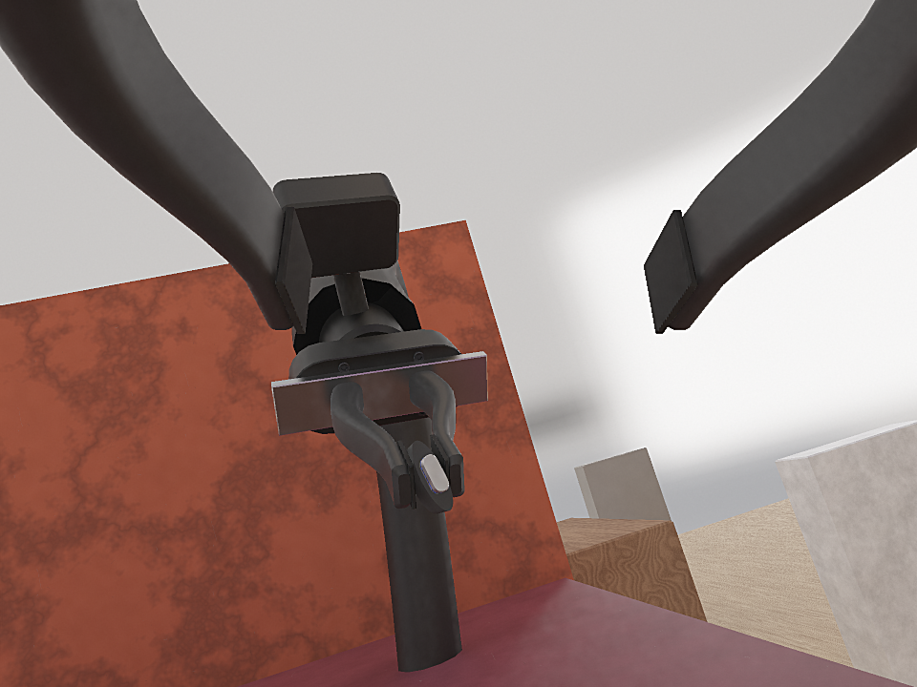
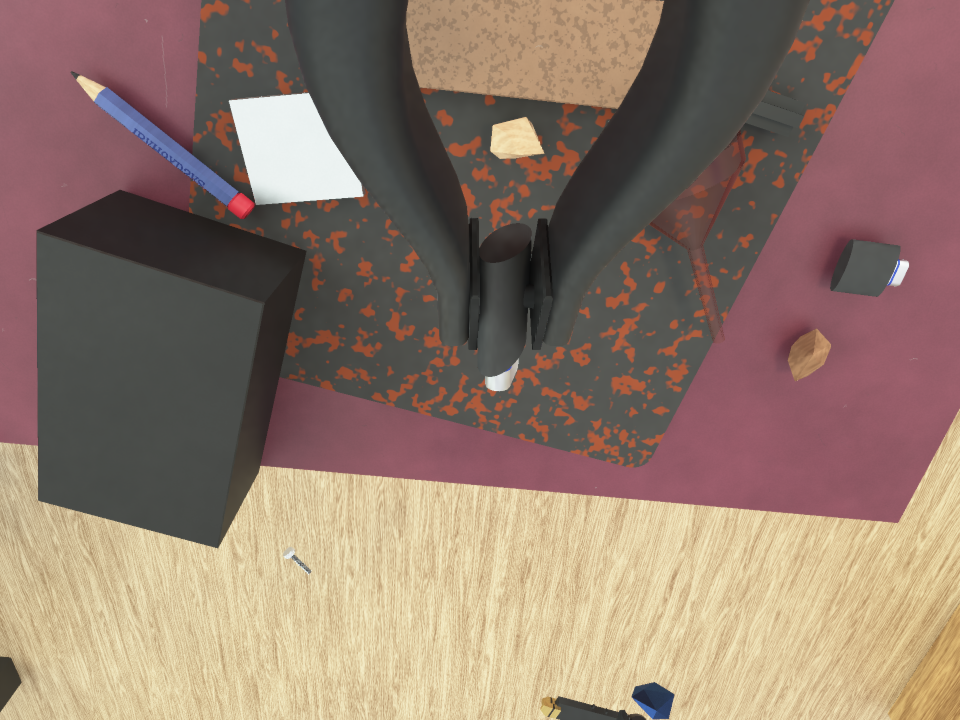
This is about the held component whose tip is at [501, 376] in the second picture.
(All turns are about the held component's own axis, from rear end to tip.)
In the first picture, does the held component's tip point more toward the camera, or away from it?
Toward
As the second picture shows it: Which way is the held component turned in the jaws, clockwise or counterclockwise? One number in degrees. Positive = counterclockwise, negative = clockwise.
-16
